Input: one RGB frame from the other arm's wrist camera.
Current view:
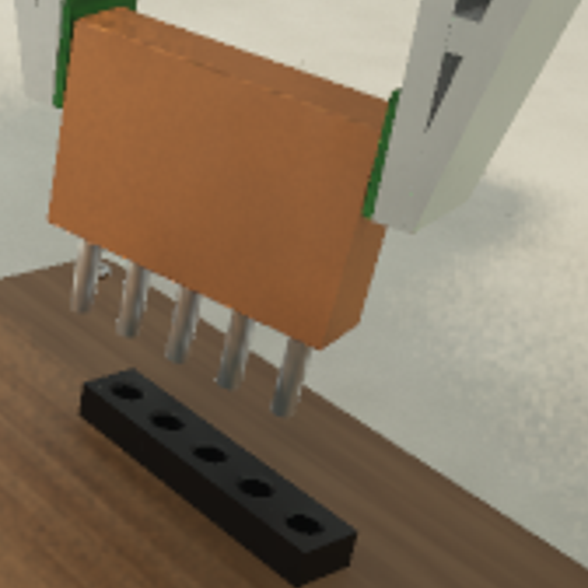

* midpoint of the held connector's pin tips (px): [176, 356]
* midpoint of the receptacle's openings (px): [210, 451]
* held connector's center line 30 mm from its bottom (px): [222, 143]
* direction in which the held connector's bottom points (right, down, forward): [-0.09, 0.83, 0.55]
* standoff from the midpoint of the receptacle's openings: 4 mm
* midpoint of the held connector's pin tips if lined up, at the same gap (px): [216, 423]
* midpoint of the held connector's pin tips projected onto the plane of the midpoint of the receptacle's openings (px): [172, 383]

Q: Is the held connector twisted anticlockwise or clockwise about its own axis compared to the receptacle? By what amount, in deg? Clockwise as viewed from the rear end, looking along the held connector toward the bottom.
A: anticlockwise, 15 deg

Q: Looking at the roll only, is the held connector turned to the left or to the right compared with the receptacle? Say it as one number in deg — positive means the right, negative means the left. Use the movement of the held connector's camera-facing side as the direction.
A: +15

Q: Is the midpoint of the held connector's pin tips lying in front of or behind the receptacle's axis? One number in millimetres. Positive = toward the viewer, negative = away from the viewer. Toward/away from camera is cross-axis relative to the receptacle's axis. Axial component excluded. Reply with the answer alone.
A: -15

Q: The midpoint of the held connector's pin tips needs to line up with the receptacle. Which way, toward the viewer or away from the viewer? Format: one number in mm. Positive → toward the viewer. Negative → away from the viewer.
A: +15

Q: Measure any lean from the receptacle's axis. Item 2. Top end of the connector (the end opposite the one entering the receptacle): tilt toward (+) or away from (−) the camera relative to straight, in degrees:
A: 2°

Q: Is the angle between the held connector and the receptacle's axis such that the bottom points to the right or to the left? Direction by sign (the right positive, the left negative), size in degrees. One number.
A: -2

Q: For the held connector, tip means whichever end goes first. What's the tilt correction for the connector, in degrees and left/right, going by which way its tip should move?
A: 2° right
